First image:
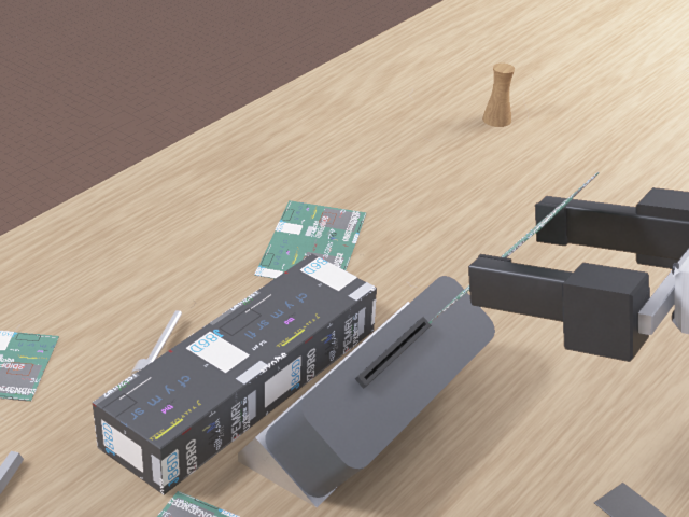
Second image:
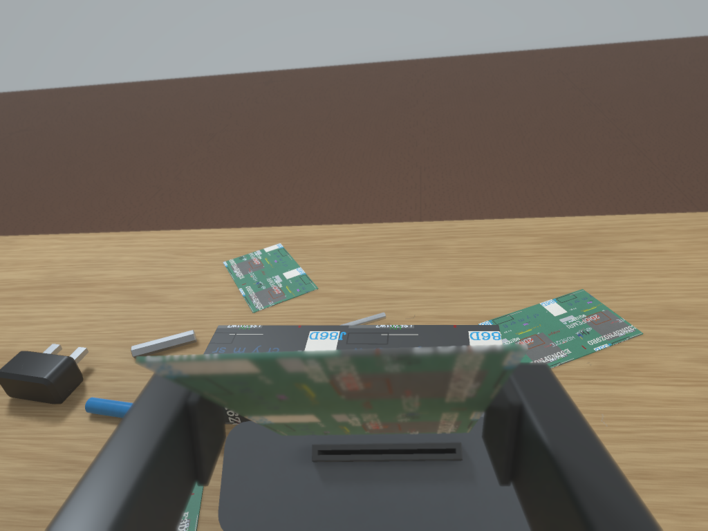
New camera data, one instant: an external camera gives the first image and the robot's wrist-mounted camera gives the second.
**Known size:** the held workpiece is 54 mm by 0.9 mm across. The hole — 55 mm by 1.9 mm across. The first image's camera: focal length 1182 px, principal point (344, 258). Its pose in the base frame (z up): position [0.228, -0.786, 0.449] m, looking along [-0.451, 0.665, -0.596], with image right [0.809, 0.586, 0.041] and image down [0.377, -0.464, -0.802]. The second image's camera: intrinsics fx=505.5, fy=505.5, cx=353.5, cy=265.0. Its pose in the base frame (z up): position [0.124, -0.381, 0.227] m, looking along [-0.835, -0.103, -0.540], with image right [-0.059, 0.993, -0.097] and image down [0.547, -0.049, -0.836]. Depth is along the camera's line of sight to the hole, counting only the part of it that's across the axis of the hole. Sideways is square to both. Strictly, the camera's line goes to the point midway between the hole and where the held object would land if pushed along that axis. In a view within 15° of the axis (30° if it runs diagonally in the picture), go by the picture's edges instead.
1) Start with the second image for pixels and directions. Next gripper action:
It's lined up and straight, so guide it straight in.
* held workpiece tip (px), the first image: (460, 294)
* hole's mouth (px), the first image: (396, 349)
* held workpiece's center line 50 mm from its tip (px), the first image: (520, 242)
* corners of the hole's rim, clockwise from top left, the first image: (364, 376), (423, 321), (426, 324), (366, 379)
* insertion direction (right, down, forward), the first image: [-0.47, 0.48, 0.74]
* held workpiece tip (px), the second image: (373, 432)
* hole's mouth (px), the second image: (385, 451)
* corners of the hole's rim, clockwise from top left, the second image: (318, 450), (454, 448), (455, 453), (318, 455)
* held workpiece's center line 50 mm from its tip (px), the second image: (353, 401)
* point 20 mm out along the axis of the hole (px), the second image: (382, 447)
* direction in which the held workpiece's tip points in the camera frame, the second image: [0.12, 0.42, 0.90]
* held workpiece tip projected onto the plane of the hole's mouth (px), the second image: (385, 450)
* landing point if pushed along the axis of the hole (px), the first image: (395, 349)

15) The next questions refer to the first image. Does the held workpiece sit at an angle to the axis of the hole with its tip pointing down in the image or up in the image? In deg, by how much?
0°

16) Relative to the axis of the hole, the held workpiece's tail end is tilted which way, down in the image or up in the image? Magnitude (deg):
0°
